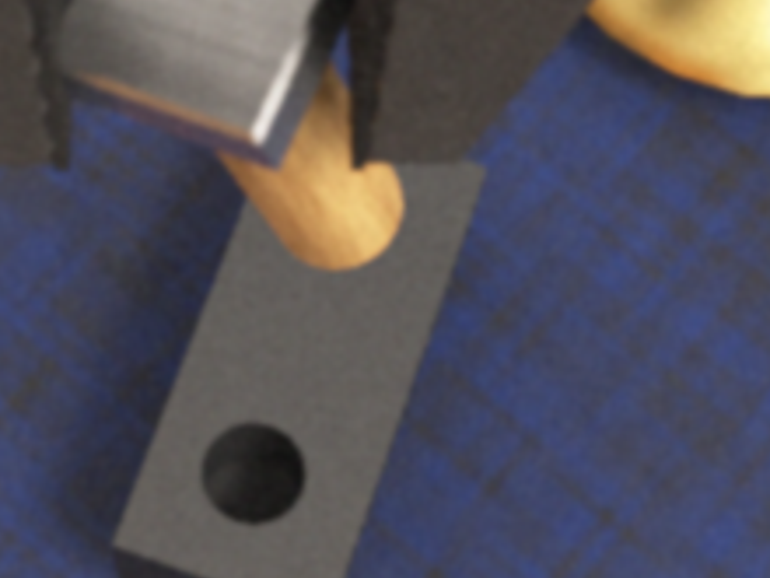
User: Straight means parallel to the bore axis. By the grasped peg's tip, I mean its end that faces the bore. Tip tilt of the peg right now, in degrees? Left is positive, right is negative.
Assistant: -15°
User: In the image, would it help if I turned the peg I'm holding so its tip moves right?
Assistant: No
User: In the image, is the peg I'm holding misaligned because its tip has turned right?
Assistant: Yes
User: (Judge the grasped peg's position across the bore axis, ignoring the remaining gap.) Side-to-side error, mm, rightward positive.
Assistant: 5.7 mm
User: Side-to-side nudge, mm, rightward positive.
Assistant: -5.7 mm
